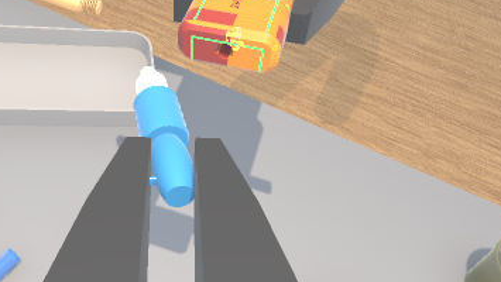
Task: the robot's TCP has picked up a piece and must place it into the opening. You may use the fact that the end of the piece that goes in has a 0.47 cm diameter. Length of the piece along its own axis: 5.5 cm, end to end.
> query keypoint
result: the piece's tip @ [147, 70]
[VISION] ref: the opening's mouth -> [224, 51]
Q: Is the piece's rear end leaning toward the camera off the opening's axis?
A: yes
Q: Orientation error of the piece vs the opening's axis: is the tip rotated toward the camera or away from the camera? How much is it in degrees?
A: away, 17°
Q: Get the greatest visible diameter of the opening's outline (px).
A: 18 px
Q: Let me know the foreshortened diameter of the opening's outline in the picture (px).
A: 15 px
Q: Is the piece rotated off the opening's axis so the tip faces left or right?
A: left
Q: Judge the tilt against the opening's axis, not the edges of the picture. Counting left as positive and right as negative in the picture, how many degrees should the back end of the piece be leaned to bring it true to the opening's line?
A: 24°
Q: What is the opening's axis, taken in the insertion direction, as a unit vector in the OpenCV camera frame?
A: [0.32, -0.72, 0.61]
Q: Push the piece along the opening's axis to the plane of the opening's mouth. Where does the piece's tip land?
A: [151, 62]
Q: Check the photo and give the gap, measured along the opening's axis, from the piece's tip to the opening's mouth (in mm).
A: 4.3 mm
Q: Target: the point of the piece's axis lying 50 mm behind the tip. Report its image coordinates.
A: [176, 183]
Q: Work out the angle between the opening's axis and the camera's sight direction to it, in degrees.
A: 38°
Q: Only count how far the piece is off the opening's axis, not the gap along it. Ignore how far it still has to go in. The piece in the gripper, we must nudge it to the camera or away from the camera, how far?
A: To the camera, 16.5 mm.
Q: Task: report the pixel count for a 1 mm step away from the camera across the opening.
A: 2.8
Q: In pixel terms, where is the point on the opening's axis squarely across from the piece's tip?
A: [220, 60]
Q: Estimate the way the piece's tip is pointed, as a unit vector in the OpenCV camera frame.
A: [-0.16, -0.67, 0.73]
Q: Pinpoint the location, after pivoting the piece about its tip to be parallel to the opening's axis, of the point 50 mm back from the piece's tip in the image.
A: [79, 192]
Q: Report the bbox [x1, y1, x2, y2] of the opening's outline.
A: [215, 43, 233, 58]
